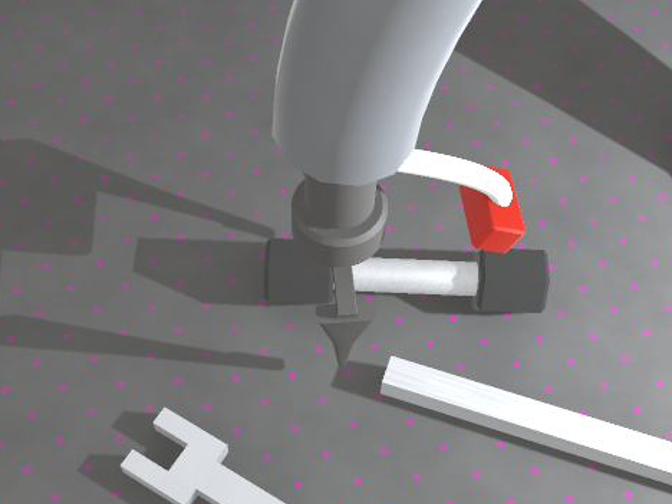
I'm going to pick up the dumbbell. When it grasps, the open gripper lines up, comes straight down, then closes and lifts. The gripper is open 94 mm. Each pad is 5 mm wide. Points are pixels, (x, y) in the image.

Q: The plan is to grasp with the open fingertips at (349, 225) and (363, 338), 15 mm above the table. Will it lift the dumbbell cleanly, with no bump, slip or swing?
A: No.
